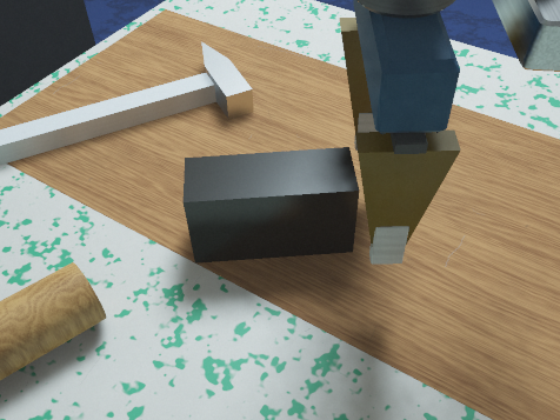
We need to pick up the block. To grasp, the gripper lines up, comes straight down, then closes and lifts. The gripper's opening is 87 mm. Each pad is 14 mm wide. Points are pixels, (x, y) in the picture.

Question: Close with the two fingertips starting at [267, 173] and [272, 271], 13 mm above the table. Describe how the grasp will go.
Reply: It's held firmly, and lifts cleanly.
